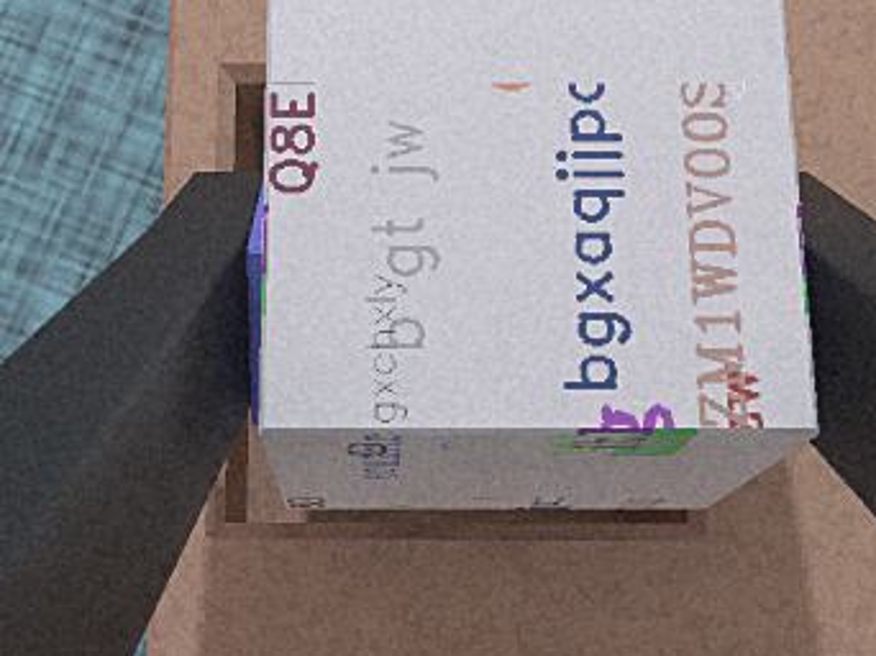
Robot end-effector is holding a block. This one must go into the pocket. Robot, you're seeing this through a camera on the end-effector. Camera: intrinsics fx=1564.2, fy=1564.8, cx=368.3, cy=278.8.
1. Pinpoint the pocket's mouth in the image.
[454, 292]
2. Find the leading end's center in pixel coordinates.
[491, 307]
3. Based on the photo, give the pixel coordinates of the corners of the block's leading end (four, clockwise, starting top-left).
[292, 119], [681, 119], [705, 509], [286, 509]
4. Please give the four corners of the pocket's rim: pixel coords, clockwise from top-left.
[233, 77], [675, 74], [690, 523], [222, 521]
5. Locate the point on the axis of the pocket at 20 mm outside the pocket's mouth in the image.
[455, 247]
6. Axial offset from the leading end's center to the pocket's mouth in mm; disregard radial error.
Can't tell exactly from nearly end-on: about 0 to 11 mm. A look from the side would help.
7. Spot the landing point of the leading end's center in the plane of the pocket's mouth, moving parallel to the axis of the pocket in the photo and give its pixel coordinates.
[489, 317]
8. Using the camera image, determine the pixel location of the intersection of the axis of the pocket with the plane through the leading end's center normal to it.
[454, 281]
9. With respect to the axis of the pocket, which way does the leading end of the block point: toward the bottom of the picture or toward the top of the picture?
Down
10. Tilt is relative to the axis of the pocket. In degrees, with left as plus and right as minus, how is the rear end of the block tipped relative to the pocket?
-3°
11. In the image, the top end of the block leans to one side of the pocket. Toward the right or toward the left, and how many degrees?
Toward the right, 3°
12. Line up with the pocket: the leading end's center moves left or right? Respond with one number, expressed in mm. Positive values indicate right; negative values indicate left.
-3.4
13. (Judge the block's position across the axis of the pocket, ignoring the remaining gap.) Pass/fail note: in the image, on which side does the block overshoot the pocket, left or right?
Right
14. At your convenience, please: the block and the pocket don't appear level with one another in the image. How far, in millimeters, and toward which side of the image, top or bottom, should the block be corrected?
Toward the top, 2.4 mm
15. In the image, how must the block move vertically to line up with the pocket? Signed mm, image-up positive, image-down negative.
+2.4 mm
